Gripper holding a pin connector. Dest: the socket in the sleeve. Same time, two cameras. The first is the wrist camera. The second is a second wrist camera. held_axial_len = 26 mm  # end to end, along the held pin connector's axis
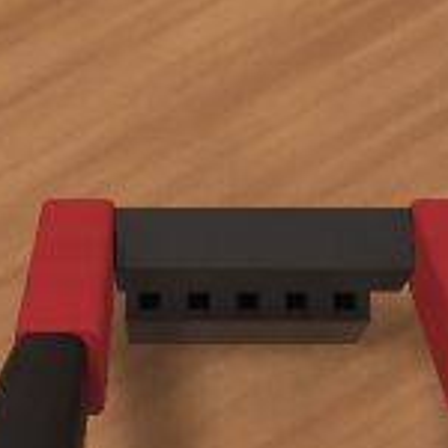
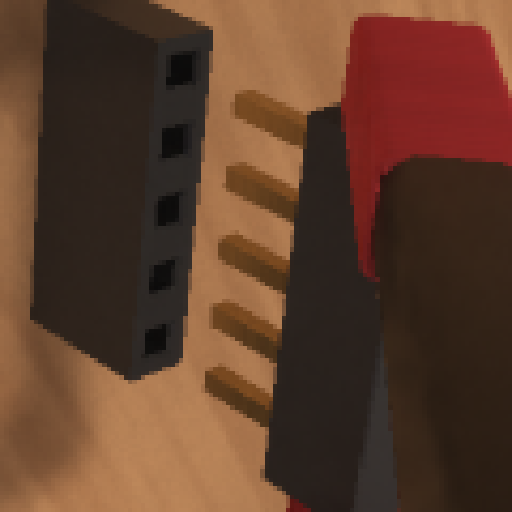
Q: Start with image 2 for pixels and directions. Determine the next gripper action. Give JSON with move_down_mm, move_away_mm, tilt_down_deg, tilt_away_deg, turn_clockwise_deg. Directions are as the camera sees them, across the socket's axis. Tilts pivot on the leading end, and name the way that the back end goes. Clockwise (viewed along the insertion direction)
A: {"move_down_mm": -0.3, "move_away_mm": -0.1, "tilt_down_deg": 0, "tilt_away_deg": 0, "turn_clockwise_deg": 0}
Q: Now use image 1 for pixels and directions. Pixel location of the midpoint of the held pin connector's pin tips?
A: (252, 284)
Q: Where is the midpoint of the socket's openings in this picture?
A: (247, 298)
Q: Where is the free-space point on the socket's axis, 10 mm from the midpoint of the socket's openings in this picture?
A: (251, 282)
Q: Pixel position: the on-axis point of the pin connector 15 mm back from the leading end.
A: (259, 258)
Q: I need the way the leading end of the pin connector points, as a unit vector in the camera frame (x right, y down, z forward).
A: [0.00, 0.28, 0.96]
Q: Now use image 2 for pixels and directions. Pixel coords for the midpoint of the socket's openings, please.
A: (170, 212)
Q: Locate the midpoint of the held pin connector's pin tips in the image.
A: (226, 245)
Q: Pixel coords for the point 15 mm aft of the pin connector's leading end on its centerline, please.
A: (329, 301)
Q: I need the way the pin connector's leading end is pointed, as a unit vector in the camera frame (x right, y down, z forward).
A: [-0.70, -0.41, 0.59]
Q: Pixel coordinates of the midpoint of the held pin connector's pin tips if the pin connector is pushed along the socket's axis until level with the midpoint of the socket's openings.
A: (170, 214)
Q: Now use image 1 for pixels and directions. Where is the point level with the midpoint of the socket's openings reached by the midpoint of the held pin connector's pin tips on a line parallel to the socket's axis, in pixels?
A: (249, 298)
